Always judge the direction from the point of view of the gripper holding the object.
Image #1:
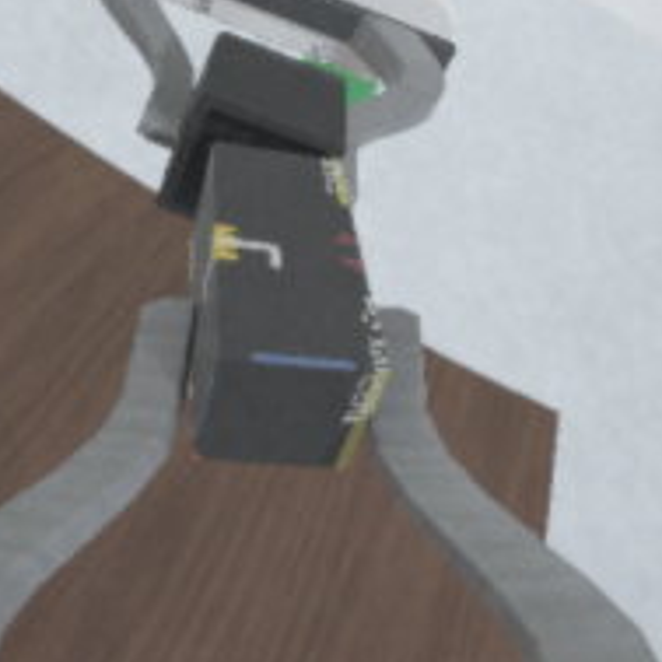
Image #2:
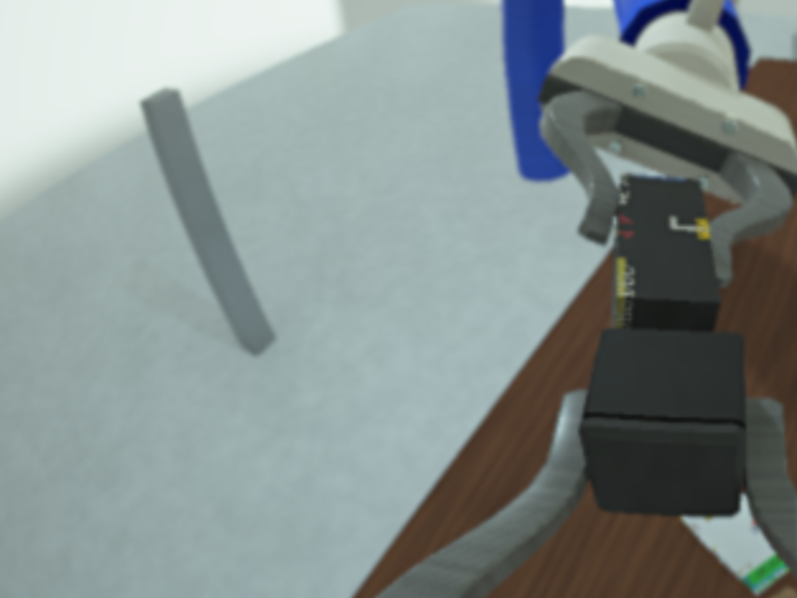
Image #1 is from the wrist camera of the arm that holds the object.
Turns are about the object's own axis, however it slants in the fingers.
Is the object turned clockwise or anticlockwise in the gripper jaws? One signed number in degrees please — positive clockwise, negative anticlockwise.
14
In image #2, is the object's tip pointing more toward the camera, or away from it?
toward
